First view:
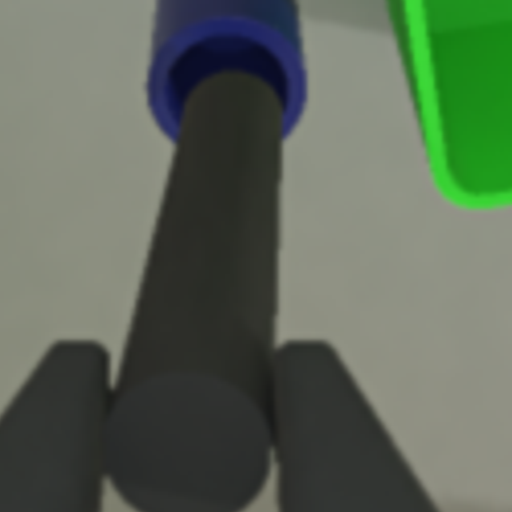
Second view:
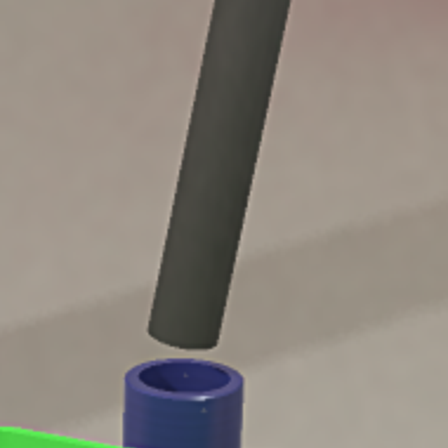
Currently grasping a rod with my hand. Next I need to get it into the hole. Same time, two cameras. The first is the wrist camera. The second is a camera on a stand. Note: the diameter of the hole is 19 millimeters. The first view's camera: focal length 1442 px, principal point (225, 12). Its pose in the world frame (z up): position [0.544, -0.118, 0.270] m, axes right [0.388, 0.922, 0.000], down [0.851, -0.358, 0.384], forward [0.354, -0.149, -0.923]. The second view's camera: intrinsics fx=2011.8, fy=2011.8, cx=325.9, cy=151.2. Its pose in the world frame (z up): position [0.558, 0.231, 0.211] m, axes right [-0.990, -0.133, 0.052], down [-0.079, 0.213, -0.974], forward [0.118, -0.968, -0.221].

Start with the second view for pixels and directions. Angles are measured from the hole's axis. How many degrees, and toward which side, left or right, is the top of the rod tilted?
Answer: 9.0 degrees, right

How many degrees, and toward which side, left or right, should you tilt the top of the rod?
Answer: 9.0 degrees, left

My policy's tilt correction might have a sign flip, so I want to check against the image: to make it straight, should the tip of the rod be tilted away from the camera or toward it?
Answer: The tip should be tilted toward the camera.

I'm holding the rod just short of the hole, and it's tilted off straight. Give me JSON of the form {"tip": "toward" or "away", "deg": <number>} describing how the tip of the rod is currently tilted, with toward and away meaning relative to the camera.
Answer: {"tip": "away", "deg": 2.7}

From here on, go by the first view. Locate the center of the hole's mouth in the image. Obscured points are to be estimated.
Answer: (227, 91)

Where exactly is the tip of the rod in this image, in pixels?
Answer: (233, 119)

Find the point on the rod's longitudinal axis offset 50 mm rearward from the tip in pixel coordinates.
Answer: (214, 256)

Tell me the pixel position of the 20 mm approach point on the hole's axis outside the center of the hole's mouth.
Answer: (227, 154)

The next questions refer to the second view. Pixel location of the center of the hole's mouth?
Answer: (184, 377)

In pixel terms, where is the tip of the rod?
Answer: (182, 335)

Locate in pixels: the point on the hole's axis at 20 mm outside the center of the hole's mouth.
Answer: (188, 283)

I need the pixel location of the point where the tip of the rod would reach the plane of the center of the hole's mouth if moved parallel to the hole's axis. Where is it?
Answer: (181, 378)

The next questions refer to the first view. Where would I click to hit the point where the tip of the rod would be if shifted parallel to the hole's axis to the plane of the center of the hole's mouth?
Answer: (233, 92)

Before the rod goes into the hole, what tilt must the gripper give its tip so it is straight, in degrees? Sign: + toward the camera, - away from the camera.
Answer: +9.0°

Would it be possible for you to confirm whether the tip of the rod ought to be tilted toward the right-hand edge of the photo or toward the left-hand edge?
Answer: It ought to be tilted toward the left-hand edge.
